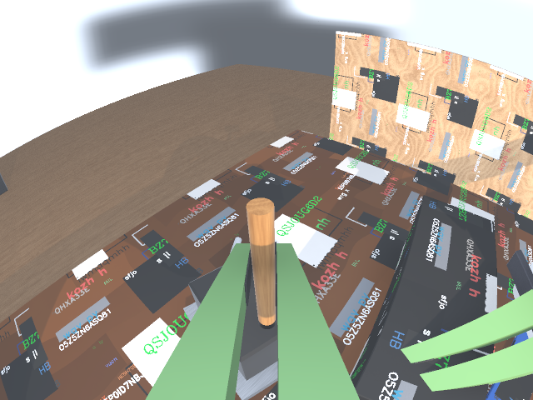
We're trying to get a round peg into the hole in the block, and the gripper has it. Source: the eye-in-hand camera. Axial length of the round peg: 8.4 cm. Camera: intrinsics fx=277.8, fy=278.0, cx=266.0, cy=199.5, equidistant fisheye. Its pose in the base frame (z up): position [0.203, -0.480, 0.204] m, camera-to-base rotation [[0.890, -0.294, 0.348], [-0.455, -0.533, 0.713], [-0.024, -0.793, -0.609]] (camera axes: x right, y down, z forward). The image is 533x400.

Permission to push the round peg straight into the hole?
Yes. It's lined up and straight, so guide it straight in.
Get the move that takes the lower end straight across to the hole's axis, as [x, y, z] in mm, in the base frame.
[0.0, 0.0, 0.0]
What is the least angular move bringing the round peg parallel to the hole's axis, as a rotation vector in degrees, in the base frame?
[0, 0, 0]
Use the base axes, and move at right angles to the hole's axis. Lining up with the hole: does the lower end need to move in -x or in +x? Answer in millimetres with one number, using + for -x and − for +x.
0.0
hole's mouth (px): [267, 321]
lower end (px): [267, 317]
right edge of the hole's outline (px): [275, 321]
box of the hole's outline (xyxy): [258, 314, 276, 329]
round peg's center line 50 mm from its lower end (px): [263, 265]
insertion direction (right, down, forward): [0.02, 0.79, 0.61]
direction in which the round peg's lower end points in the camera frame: [0.03, 0.80, 0.61]
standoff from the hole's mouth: 4.9 mm
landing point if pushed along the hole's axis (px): [267, 321]
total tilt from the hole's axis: 0.5°
